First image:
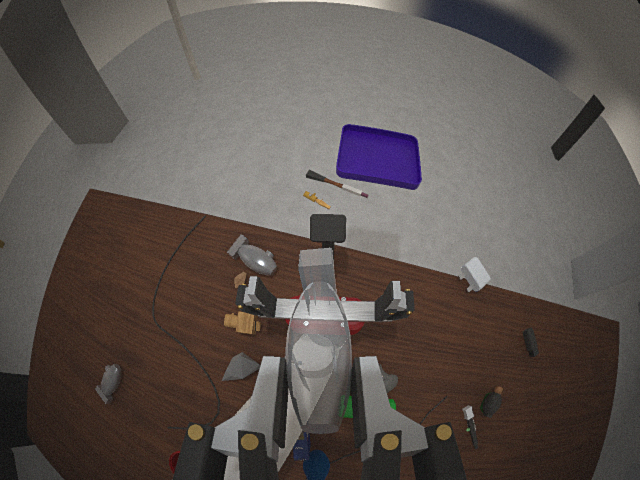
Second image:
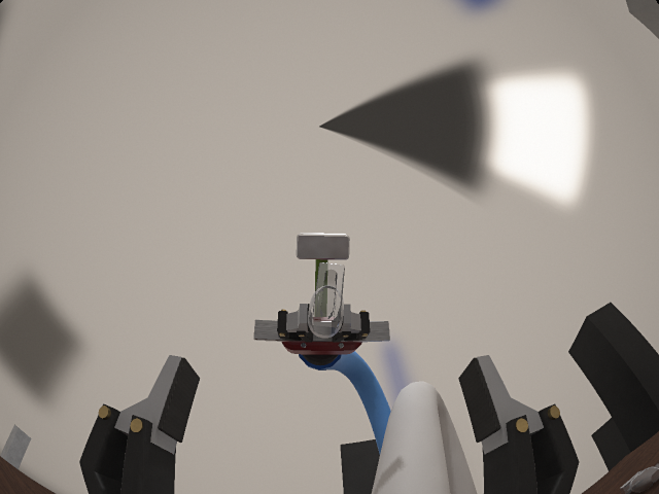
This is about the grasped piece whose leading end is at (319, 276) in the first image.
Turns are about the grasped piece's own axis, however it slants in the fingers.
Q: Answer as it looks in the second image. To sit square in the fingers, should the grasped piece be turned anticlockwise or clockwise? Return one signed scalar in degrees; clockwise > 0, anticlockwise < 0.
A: -6.5
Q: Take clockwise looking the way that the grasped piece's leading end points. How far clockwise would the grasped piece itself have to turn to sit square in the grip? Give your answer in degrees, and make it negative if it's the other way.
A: +6.5
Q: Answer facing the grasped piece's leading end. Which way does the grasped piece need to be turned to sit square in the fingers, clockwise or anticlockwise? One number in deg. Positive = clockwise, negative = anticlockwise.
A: -6.5
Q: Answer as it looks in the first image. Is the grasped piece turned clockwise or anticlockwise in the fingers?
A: anticlockwise
